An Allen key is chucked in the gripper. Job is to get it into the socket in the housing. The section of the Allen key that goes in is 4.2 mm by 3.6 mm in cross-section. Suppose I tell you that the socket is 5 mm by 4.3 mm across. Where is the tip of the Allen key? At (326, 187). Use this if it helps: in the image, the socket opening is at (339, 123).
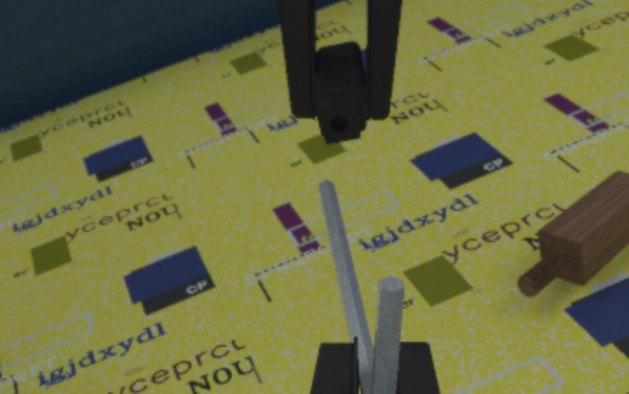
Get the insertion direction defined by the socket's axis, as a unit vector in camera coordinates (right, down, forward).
[-0.01, -0.67, 0.74]
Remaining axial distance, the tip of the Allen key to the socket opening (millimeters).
28.8 mm
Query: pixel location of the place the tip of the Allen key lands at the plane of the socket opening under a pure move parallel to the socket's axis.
(329, 129)
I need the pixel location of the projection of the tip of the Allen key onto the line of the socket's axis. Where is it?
(337, 181)
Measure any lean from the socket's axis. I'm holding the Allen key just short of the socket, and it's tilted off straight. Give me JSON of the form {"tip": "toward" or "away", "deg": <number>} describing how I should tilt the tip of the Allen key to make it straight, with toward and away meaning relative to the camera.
{"tip": "toward", "deg": 2}
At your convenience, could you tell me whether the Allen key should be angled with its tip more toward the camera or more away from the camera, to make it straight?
Toward
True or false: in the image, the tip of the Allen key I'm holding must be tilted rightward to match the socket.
True
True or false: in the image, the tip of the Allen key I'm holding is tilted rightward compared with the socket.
False
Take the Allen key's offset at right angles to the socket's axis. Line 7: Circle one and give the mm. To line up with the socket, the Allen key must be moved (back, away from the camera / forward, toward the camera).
Forward, toward the camera, 1.8 mm
